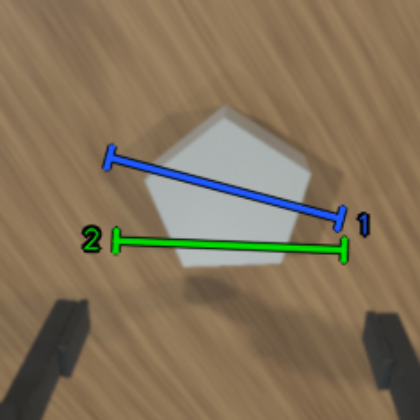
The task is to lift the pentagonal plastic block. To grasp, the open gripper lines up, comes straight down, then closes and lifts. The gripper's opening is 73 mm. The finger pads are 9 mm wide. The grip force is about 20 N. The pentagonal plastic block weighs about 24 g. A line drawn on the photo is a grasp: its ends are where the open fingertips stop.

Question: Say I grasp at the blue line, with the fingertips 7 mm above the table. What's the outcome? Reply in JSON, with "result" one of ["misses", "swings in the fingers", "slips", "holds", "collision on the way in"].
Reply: {"result": "holds"}
